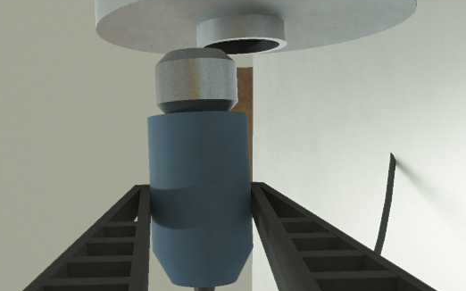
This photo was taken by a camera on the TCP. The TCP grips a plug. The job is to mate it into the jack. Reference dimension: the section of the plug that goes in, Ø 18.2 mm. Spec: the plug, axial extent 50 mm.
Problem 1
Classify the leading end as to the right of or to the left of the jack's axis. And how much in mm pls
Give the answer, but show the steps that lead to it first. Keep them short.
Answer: Leading end at [194, 53], jack at [240, 46]
Gap along the axis ≈ 3.6 mm
Pushed straight in, it lands at [193, 37]
Its miss has a component of 46.4 px to the left
Scale that way ≈ 4.29 px/mm
Offset = 46.4 / 4.29 = 10.8 mm
Answer: left, 10.8 mm
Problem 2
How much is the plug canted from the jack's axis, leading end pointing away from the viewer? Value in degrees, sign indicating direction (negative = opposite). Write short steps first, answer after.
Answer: Leading end at [194, 53]
50 mm back along its center line: [204, 279]
If it were straight, that would be at [203, 279]
The difference has a component of 0.3 px toward the viewer
At about 0.93 px/mm, that's 0.3 / 0.93 = 0.3 mm
Its rear end leans asin(0.3 / 50) = 0° that way
Answer: 0
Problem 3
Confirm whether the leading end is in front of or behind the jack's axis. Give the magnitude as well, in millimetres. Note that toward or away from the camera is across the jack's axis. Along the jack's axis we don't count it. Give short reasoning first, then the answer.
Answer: Leading end at [194, 53], jack at [240, 46]
Gap along the axis ≈ 3.6 mm
Pushed straight in, it lands at [193, 37]
Its miss has a component of 12.0 px toward the viewer
Scale that way ≈ 0.86 px/mm
Offset = 12.0 / 0.86 = 14.0 mm
Answer: in front, 14.0 mm
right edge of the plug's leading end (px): [223, 51]
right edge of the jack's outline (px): [279, 44]
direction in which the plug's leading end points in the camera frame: [-0.04, -1.00, 0.04]
